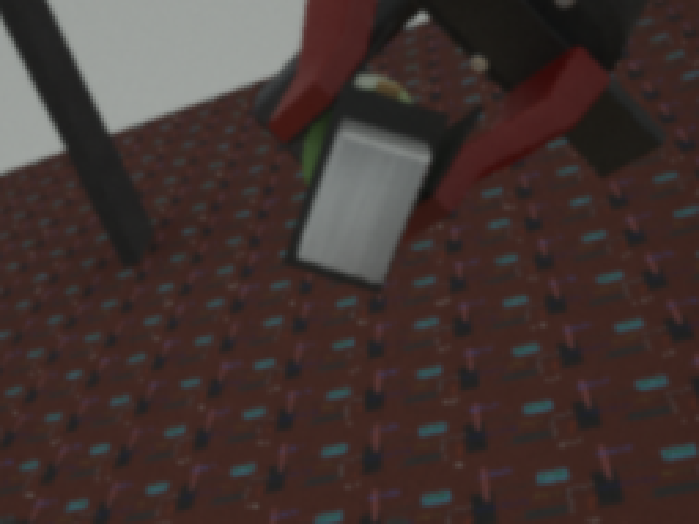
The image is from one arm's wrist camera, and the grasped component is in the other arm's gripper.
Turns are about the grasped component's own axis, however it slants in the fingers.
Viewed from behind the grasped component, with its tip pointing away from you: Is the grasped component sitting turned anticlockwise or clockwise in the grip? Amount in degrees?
26 deg clockwise
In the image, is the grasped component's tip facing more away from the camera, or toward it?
Toward
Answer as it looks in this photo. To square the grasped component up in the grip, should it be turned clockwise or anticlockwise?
Clockwise
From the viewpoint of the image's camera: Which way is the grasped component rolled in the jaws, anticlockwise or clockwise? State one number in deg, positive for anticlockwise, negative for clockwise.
26
